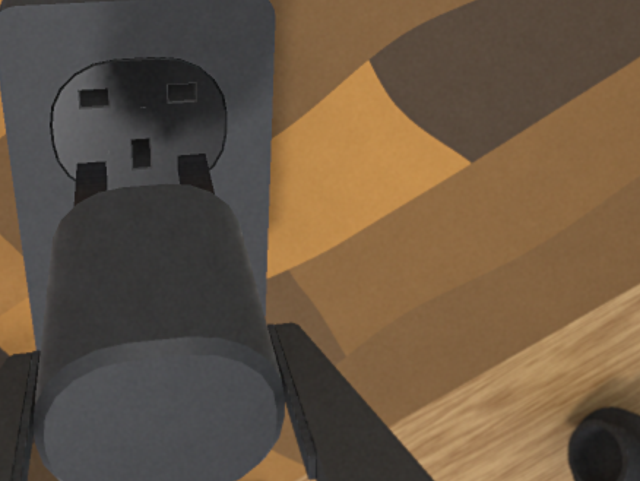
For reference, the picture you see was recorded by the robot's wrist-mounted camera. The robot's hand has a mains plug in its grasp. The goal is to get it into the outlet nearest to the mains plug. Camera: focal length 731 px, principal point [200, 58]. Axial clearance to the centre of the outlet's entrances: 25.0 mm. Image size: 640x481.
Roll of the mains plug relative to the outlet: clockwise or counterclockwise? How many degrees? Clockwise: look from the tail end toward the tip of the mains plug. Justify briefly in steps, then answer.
Across its tip, its midline runs from [81, 205] to [205, 195]
Matched to the outlet, that would run from [81, 205] to [205, 195]
So it's rolled about 0°
Answer: 0°
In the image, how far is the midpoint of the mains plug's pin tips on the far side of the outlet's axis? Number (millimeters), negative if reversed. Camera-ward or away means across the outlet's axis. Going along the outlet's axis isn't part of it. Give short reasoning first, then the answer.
Tip at [144, 200], outlet at [140, 128]
Gap along the axis ≈ 25.0 mm
Pushed straight in, it lands at [139, 144]
Its miss has a component of 15.0 px to the far side
Scale that way ≈ 3.38 px/mm
Offset = 15.0 / 3.38 = 4.4 mm
Answer: +4.4
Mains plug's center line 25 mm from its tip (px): [150, 274]
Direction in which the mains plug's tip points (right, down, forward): [-0.12, -0.41, 0.91]
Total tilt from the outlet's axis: 0°
